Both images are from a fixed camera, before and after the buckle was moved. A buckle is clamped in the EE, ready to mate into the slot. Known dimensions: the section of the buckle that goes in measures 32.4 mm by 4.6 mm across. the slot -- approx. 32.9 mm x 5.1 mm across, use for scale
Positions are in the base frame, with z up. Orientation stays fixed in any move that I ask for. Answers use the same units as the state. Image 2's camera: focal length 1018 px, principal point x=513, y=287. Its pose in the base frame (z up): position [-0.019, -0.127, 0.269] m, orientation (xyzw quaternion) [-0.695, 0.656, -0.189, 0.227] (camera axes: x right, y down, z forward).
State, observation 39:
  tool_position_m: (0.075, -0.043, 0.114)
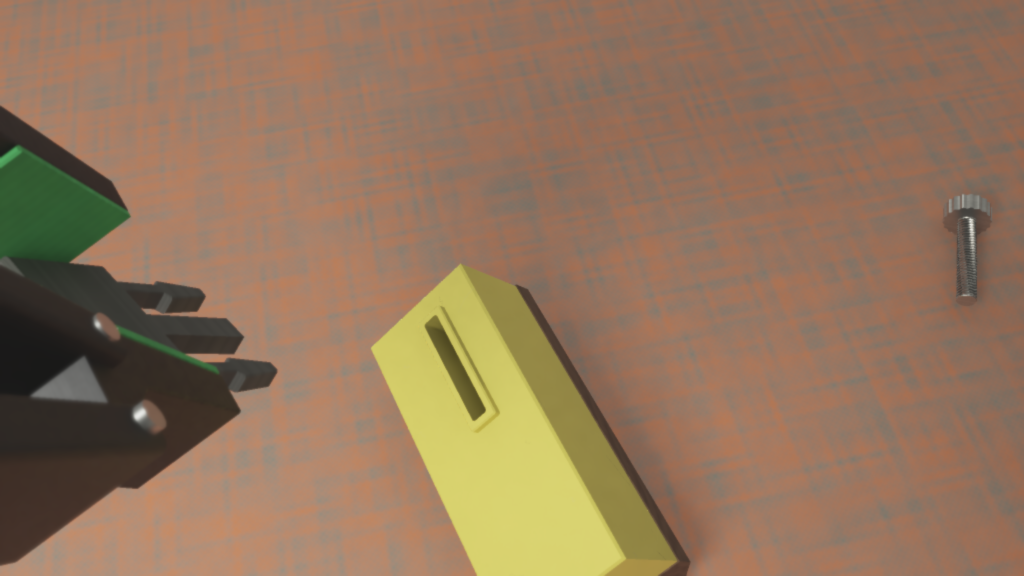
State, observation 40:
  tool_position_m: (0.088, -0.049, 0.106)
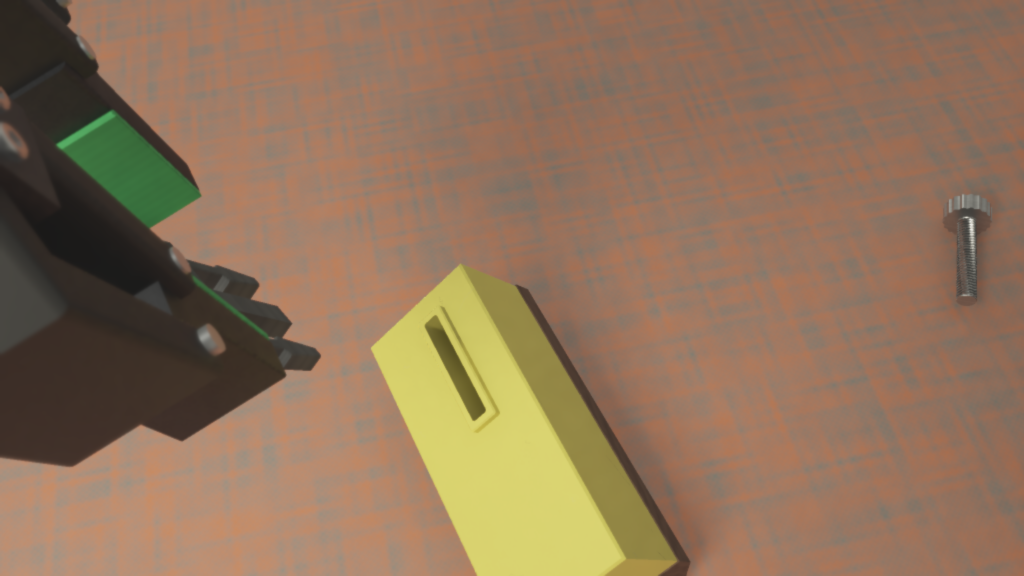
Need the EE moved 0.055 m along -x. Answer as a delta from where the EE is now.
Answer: (-0.055, 0.000, 0.000)
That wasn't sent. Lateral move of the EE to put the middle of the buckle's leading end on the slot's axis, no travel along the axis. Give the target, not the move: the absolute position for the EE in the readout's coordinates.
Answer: (0.087, -0.053, 0.108)
